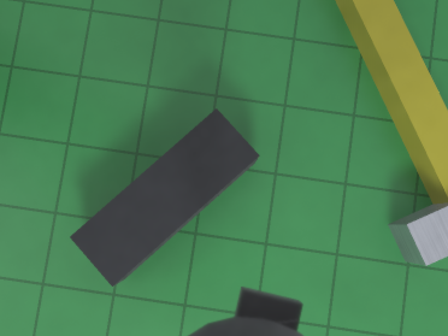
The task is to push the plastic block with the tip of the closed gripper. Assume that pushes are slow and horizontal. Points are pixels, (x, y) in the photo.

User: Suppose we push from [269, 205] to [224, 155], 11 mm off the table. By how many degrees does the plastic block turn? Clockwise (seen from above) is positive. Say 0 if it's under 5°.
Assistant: -18
